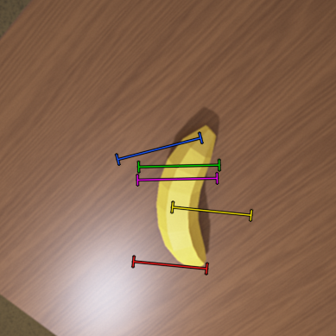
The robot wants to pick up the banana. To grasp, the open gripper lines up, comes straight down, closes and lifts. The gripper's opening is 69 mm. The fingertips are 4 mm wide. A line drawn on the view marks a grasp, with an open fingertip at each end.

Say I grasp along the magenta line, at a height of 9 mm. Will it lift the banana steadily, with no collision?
Yes.
